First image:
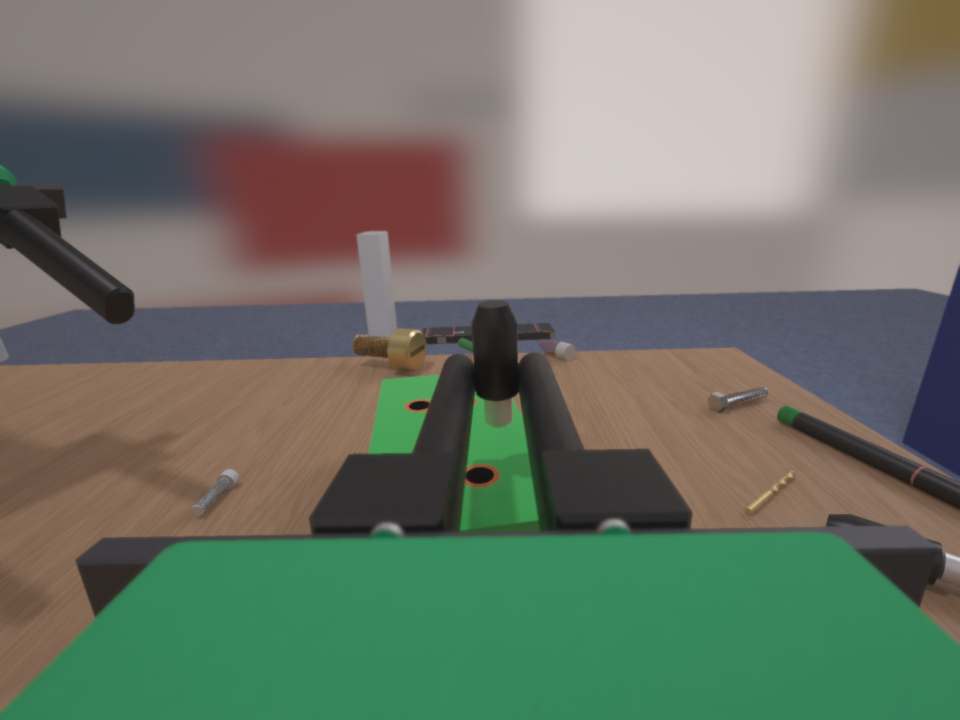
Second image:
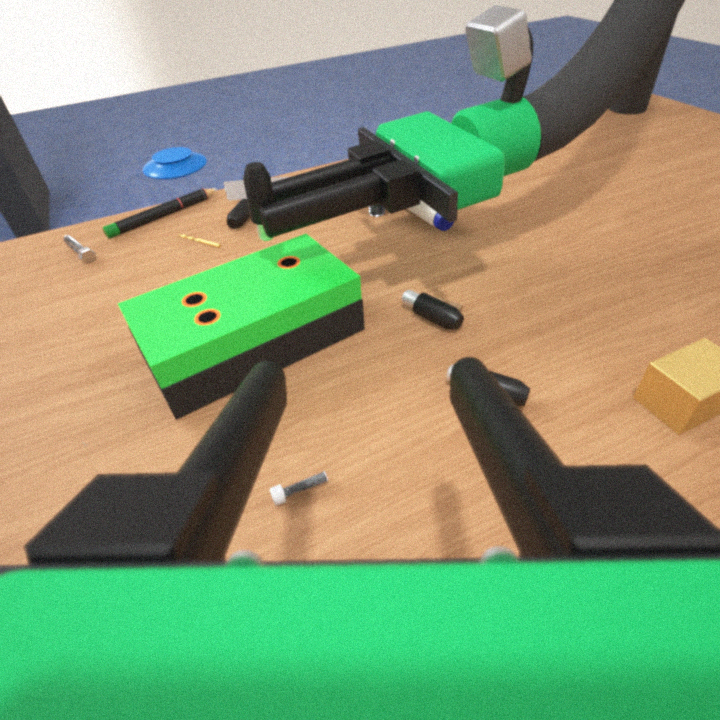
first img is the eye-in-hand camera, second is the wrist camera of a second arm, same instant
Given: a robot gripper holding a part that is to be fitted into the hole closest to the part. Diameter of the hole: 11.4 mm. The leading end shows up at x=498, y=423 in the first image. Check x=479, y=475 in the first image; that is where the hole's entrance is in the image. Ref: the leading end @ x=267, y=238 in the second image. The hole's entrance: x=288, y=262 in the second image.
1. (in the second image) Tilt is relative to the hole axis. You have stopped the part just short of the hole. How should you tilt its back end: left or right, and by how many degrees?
Left, 2°

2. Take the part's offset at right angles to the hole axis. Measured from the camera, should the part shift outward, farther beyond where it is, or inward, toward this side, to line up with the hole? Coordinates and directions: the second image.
Inward
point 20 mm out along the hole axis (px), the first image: x=477, y=429
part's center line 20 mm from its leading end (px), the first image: x=496, y=376
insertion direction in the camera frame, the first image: [0.03, 0.94, 0.33]
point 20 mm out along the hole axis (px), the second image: x=284, y=236
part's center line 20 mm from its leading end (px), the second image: x=262, y=210
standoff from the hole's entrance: 17.4 mm
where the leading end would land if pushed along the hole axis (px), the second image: x=271, y=260
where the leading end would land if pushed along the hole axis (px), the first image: x=499, y=461

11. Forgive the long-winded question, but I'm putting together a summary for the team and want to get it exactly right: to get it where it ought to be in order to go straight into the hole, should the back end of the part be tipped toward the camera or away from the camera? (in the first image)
Away
